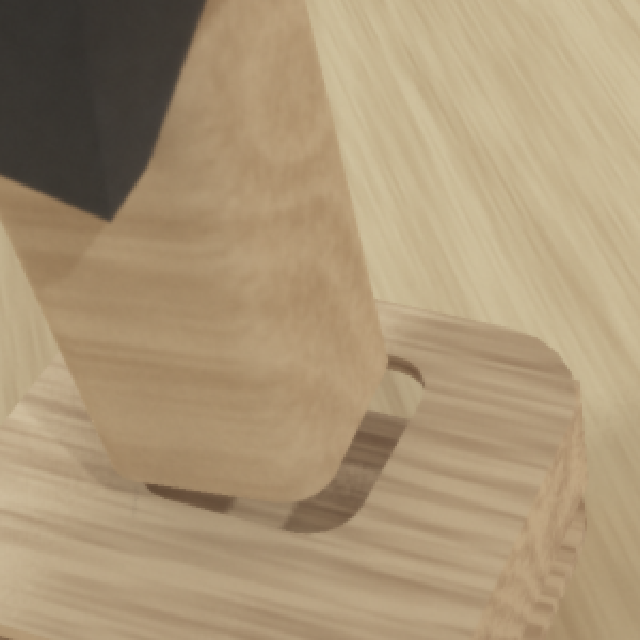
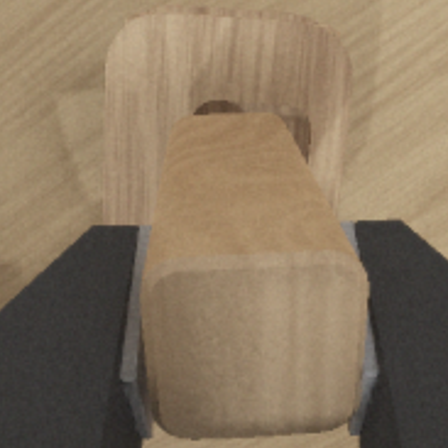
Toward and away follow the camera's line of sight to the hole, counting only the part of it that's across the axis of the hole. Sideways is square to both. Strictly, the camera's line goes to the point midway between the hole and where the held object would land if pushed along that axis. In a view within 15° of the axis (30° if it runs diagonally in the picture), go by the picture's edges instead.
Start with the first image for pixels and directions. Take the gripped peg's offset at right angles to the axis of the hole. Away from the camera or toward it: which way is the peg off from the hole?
toward
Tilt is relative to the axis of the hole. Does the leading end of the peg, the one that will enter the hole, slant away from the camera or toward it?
toward
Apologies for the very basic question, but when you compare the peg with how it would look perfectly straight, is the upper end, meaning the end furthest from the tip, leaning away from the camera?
Yes
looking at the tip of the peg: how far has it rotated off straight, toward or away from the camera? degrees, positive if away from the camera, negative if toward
-3°
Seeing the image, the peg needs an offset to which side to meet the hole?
The right
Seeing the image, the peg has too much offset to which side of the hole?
The left
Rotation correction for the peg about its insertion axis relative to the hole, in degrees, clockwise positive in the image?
+5
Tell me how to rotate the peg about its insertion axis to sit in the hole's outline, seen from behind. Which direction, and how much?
Clockwise, 5 degrees
